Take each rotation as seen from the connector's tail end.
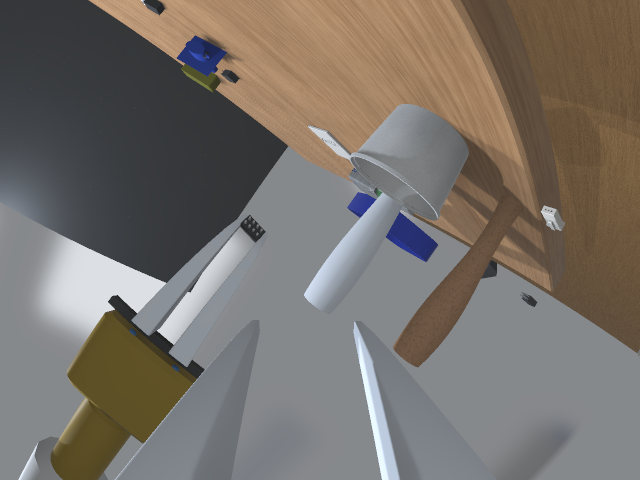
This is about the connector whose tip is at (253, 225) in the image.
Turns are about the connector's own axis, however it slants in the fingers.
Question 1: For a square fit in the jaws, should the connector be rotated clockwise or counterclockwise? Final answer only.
Clockwise
